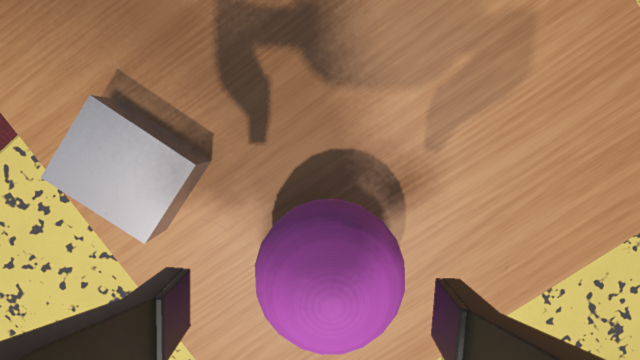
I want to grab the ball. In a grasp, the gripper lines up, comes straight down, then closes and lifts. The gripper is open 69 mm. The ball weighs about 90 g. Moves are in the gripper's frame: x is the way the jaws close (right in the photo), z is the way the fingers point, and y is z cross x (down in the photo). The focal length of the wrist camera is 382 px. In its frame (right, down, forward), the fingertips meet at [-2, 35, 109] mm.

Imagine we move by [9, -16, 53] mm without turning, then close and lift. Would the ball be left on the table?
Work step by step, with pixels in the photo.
Open fingertips: [255, 206] and [420, 213]
Their height above the table: 40 mm
Way in: clear.
The fingers overlap it by 18 mm from their tips.
They meet a corner or a slope.
That's too steep for friction to hold.
Answer: Yes

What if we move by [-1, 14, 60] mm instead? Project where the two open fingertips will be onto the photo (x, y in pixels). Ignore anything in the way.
[233, 268] and [388, 274]

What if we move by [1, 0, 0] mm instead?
[195, 297] and [436, 306]

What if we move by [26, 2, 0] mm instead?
[283, 306] and [523, 315]

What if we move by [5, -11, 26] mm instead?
[231, 233] and [428, 241]
